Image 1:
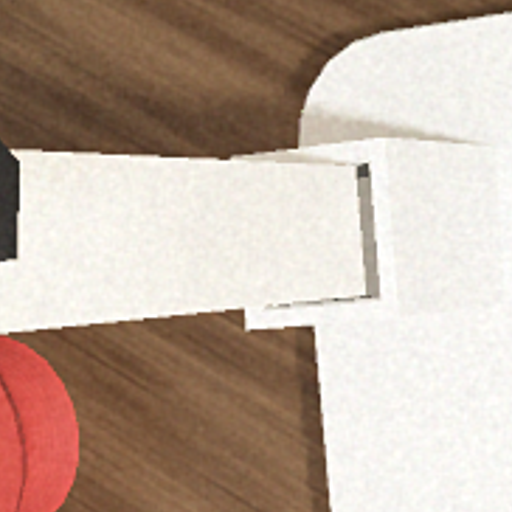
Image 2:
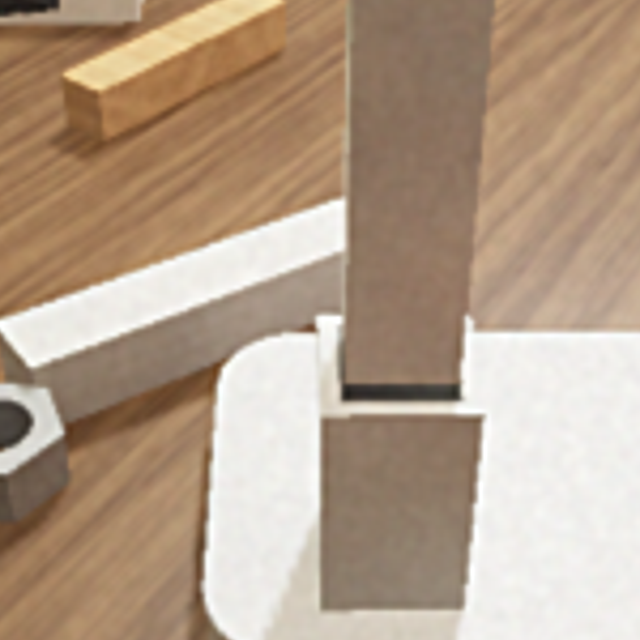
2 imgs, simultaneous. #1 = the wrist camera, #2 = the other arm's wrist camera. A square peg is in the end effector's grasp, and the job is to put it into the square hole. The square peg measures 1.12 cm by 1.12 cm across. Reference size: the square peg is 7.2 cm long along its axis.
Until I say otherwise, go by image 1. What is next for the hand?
It's lined up and straight, so guide it straight in.
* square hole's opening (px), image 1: (313, 236)
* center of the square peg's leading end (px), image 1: (304, 237)
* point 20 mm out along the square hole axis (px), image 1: (205, 240)
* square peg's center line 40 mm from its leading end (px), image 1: (58, 245)
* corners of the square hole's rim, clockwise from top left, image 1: (250, 177), (366, 163), (377, 297), (263, 306)
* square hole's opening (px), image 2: (398, 362)
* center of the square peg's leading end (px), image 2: (399, 348)
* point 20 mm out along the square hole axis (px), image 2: (407, 189)
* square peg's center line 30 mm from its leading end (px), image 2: (413, 68)
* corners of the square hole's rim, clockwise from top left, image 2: (338, 327), (452, 326), (463, 400), (341, 401)
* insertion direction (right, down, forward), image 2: [-0.02, 0.79, 0.61]
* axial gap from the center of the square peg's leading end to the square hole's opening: 1.8 mm
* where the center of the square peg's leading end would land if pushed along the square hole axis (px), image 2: (398, 362)
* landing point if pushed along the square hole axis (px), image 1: (313, 236)
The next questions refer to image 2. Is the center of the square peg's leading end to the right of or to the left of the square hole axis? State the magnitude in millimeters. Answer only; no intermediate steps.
0.0 mm
